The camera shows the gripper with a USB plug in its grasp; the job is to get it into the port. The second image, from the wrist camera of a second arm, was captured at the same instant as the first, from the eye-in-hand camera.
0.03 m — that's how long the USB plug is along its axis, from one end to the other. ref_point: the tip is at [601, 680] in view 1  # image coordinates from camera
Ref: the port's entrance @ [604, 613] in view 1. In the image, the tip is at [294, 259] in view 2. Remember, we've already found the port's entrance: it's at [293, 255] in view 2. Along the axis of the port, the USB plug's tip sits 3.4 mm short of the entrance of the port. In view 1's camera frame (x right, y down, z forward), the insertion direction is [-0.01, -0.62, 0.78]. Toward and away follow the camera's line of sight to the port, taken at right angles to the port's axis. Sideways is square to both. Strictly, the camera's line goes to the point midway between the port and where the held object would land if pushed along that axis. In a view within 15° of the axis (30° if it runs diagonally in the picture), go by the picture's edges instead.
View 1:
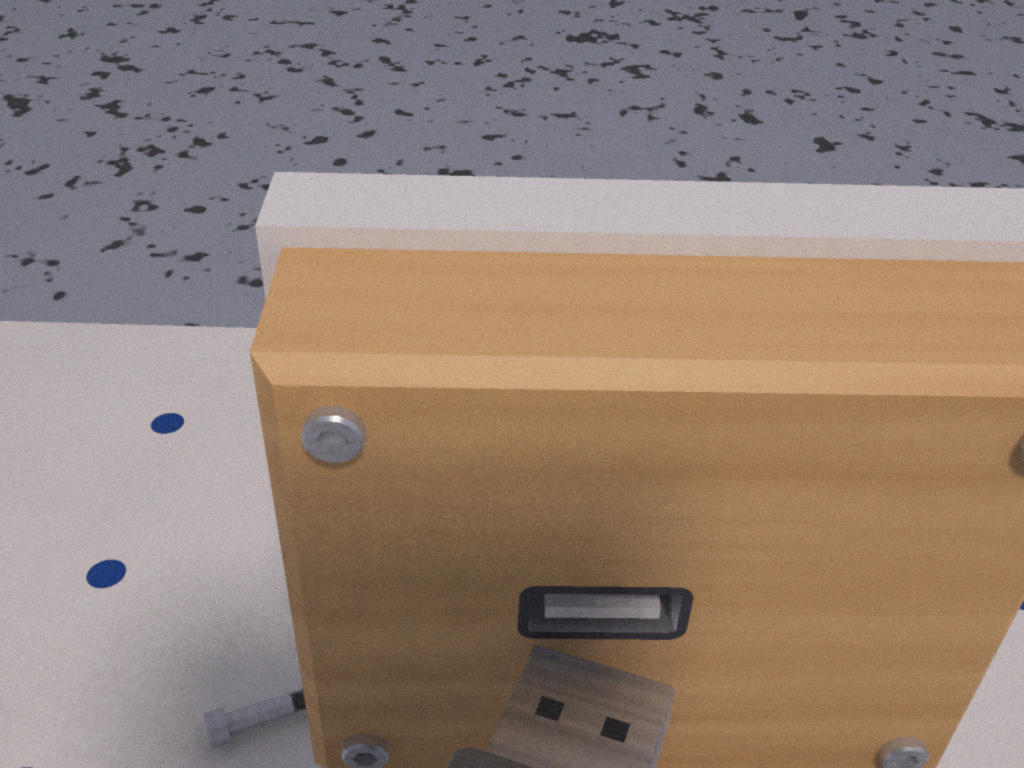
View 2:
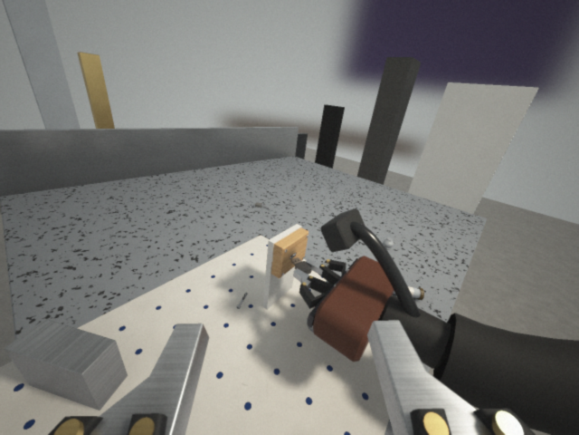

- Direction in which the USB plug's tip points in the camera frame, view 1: [0.35, -0.56, 0.75]
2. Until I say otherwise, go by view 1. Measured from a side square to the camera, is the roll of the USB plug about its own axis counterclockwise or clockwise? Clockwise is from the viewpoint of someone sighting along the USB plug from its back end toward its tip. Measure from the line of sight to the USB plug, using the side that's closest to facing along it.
Counterclockwise
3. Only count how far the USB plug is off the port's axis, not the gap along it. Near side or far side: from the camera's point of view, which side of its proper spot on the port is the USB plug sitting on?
Far side
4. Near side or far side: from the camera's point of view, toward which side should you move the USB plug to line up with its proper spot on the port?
Near side
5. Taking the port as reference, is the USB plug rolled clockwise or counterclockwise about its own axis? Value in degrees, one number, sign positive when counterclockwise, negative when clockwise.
1.9
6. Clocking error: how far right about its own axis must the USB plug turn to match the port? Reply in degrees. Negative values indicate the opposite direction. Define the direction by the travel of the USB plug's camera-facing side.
1.9
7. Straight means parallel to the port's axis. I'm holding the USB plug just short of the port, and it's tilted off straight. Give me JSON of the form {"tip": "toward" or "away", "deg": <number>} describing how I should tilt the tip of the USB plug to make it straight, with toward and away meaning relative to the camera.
{"tip": "toward", "deg": 4.6}
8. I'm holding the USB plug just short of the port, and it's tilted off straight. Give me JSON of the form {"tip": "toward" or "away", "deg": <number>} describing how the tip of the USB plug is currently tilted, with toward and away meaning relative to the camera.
{"tip": "away", "deg": 4.6}
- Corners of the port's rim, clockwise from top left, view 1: [530, 593], [683, 594], [675, 632], [527, 631]
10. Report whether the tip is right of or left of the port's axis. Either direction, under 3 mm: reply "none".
none
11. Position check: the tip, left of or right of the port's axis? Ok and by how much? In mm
Left, 1 mm
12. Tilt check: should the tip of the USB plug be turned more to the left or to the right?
left
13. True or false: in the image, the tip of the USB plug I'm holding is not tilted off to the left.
True
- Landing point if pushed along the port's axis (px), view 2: [292, 258]
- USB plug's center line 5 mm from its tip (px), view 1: [583, 729]
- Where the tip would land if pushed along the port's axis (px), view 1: [598, 646]
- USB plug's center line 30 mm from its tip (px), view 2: [306, 272]
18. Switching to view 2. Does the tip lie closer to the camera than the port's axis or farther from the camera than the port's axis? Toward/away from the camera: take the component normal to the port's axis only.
Farther
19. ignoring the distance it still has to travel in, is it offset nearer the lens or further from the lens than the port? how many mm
further from the lens, 3 mm
